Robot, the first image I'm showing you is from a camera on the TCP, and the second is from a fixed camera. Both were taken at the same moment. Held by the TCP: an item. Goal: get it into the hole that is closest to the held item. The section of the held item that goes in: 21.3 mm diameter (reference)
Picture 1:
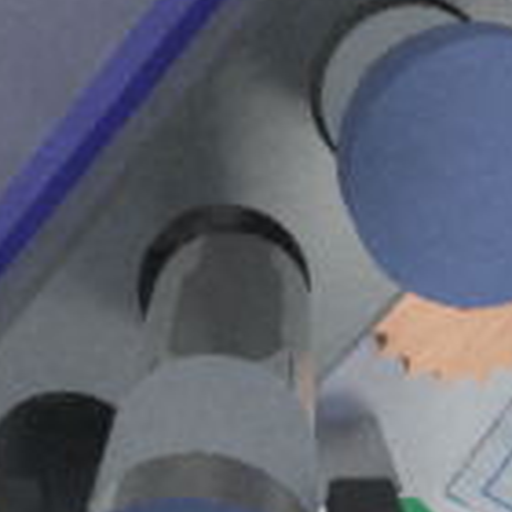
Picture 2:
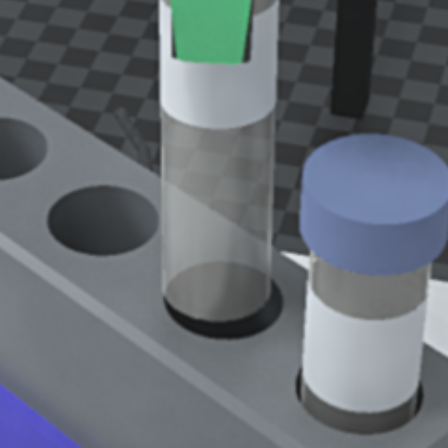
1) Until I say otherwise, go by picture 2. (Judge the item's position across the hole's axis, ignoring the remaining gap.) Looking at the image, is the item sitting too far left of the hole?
Yes
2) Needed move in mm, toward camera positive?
-0.9 mm
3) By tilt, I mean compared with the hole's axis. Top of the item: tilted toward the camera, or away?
Away
